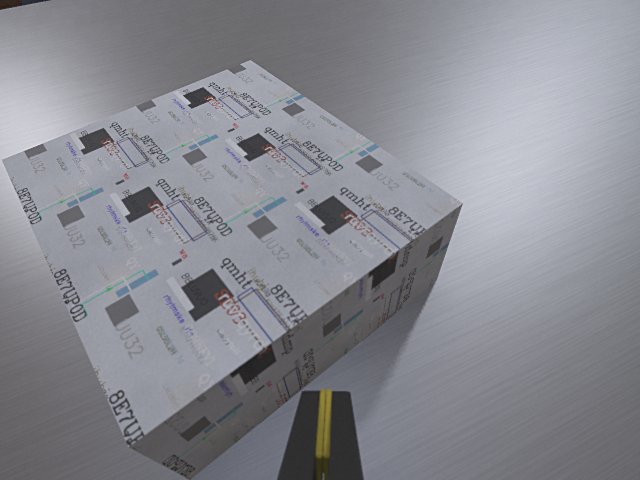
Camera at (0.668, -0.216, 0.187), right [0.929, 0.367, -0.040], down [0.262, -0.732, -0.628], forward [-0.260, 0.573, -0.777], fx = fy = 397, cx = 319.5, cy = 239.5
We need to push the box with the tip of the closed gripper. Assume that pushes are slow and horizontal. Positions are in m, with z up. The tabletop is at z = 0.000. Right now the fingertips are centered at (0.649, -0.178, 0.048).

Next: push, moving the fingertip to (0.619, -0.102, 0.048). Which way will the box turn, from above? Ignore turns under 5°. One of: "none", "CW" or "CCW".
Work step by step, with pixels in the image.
The push goes from (326, 399) to (324, 220).
In the image, it goes mostly up.
The center of mass is at (227, 222). Projected to the push's height, it's at (218, 198).
The push's line passes right of the center of mass.
Pushing up, right of the center of mass, turns it counterclockwise.
Answer: CCW

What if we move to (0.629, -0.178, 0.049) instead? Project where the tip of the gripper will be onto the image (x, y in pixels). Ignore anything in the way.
(271, 379)

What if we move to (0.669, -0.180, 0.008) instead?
(374, 454)

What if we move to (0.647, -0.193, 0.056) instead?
(299, 436)

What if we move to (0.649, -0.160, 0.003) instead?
(342, 394)

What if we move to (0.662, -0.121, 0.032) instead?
(401, 298)

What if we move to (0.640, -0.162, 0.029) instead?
(320, 369)

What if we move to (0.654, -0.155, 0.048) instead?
(360, 345)
